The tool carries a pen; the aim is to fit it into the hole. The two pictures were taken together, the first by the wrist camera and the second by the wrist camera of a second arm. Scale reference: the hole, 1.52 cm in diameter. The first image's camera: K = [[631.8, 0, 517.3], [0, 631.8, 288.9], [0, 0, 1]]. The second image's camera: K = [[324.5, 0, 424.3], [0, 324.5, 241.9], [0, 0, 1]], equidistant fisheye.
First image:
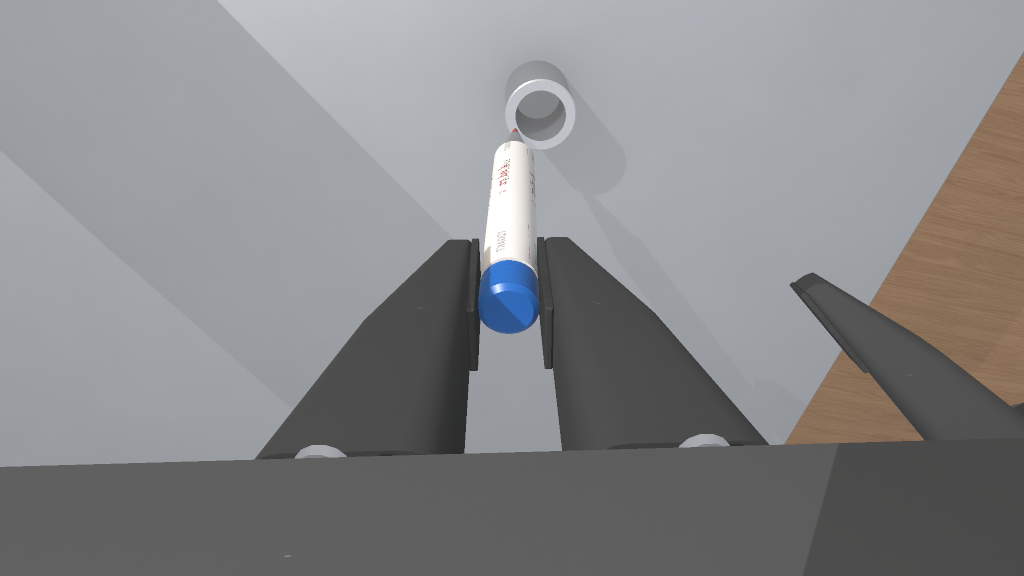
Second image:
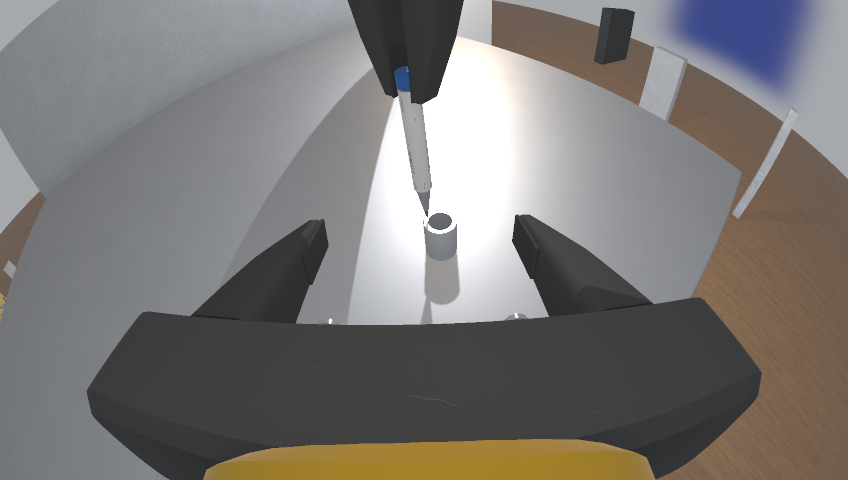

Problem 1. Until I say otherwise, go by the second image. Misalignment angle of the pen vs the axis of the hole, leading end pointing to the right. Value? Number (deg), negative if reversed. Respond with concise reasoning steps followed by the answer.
Leading end at (427, 216)
50 mm back along its center line: (417, 150)
If it were straight, that would be at (421, 150)
The difference has a component of 3.7 px to the left
At about 1.9 px/mm, that's 3.7 / 1.9 = 1.9 mm
Its back end leans asin(1.9 / 50) = 2° that way, so its leading end points to the right
So: 2

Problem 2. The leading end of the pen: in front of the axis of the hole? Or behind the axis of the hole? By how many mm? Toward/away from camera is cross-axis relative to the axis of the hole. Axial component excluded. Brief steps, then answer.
The second image: leading end at (427, 216), hole at (440, 221)
The first image: leading end at (515, 129), hole at (540, 116)
Let g be the gap along the axis, d the offset away from the second image's camera, and s the offset to the right in the second image
s ≈ -8.0 mm
In the second image it looks 3.3 mm out along the axis: 0.69 g + 0.72 d + 0.02 s = 3.3
In the first image it looks 2.5 mm out along the axis: 0.27 g - 0.82 d - 0.5 s = 2.5
Solving: g = 2.3 mm, d = 2.6 mm
So: Behind, 2.6 mm

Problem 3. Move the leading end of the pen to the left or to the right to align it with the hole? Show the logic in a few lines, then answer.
Leading end at (427, 216), hole at (440, 221)
Gap along the axis ≈ 2.3 mm
Pushed straight in, it lands at (427, 218)
Its miss has a component of 12.6 px to the left
Scale that way ≈ 1.58 px/mm
Offset = 12.6 / 1.58 = 8.0 mm
So: Right
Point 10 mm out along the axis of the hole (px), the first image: (542, 125)
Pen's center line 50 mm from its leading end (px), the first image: (512, 199)
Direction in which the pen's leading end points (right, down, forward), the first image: [0.01, -0.54, 0.84]
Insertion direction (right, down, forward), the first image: [-0.02, -0.51, 0.86]
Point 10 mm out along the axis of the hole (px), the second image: (439, 209)
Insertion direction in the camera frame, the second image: [0.06, 0.64, 0.76]
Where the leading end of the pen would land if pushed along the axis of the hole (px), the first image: (515, 127)

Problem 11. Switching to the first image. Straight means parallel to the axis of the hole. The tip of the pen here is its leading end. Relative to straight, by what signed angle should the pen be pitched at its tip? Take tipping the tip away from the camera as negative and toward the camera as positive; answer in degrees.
-2°

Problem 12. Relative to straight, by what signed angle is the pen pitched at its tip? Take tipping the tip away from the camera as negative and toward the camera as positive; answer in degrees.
+2°

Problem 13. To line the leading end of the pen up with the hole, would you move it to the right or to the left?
Right

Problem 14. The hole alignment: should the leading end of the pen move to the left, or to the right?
Right
